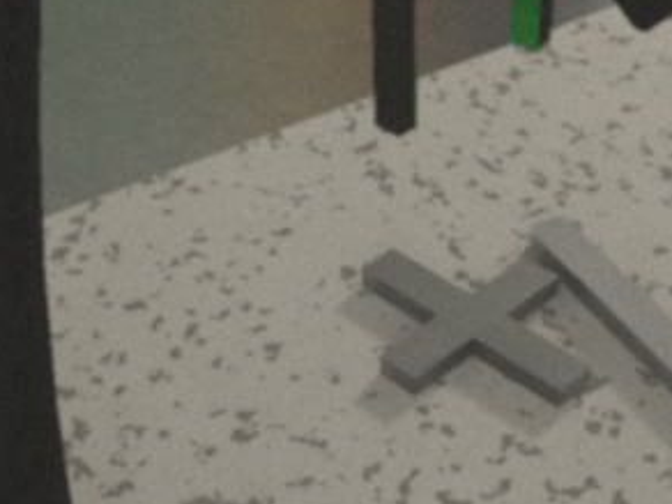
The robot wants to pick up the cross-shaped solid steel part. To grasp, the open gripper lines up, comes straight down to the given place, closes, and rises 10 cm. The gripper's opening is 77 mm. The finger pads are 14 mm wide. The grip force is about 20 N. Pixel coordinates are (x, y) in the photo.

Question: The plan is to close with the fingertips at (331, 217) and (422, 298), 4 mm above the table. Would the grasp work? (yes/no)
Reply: no
